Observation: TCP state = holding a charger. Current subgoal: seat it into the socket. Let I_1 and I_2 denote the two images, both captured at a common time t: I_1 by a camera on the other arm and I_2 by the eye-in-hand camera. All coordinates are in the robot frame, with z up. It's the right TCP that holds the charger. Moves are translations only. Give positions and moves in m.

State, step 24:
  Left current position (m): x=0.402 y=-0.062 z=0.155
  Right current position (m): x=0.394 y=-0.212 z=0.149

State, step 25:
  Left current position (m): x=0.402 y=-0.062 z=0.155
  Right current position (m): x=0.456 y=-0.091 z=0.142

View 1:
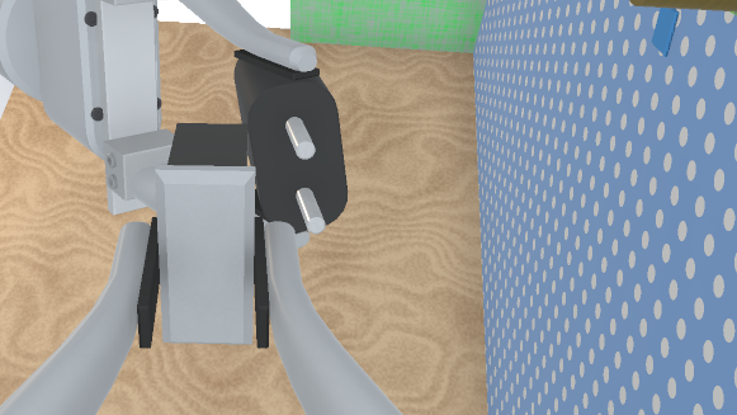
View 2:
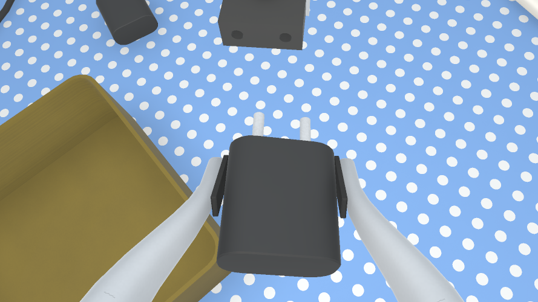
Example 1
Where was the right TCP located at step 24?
x=0.394 y=-0.212 z=0.149
